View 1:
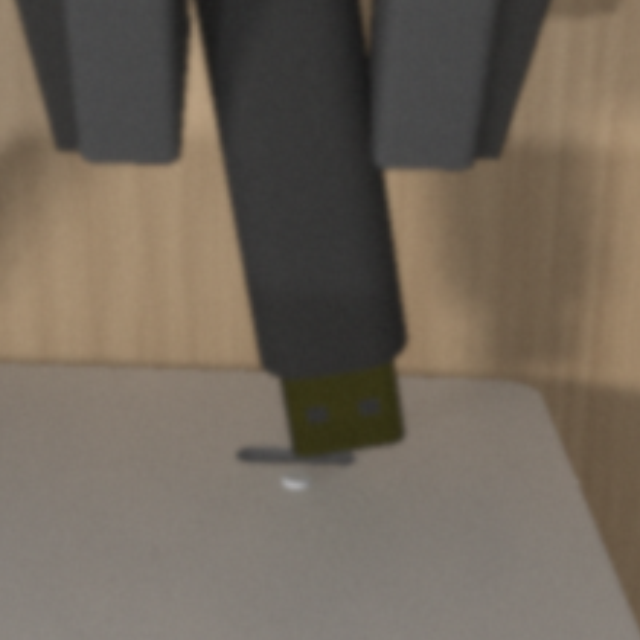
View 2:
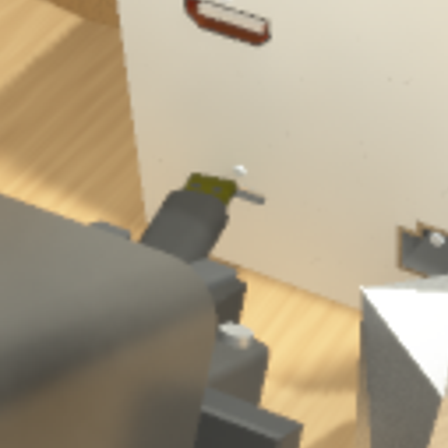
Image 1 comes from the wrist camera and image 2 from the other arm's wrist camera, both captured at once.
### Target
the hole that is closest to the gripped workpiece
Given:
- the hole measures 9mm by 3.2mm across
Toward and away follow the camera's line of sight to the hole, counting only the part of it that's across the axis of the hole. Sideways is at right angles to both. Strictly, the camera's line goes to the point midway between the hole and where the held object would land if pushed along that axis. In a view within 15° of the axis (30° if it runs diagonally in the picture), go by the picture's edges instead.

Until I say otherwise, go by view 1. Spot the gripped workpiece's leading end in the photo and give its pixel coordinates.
[349, 446]
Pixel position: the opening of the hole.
[296, 456]
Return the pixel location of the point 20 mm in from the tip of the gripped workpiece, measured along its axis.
[305, 175]
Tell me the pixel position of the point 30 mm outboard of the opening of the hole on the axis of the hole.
[315, 40]
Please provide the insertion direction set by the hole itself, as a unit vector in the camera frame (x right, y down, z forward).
[-0.03, 0.91, 0.40]
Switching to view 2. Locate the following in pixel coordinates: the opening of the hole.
[241, 191]
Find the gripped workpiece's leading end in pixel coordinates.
[214, 181]
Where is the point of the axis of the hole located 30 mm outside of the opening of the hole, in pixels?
[134, 304]
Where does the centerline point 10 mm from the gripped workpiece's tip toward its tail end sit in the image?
[191, 219]
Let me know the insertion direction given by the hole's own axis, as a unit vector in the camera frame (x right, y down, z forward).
[0.44, -0.58, 0.68]
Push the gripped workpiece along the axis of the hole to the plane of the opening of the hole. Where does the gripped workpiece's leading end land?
[221, 174]
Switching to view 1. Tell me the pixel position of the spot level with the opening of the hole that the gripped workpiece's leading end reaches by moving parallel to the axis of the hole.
[347, 470]
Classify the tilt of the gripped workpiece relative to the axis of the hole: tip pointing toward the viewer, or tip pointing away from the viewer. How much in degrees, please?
away, 0.9°
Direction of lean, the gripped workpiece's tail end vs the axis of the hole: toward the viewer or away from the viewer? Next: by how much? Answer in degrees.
toward, 0.9°
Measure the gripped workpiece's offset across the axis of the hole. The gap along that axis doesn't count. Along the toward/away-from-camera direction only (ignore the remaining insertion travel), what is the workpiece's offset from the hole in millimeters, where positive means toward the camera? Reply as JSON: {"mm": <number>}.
{"mm": 2.0}
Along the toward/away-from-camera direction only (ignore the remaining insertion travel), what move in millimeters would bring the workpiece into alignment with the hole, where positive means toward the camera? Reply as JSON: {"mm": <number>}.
{"mm": -2.0}
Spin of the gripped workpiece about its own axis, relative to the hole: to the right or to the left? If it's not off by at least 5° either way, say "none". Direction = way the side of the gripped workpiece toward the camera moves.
none
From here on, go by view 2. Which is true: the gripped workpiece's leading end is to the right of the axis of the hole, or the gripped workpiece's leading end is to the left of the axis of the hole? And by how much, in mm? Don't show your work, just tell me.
left, 4.3 mm
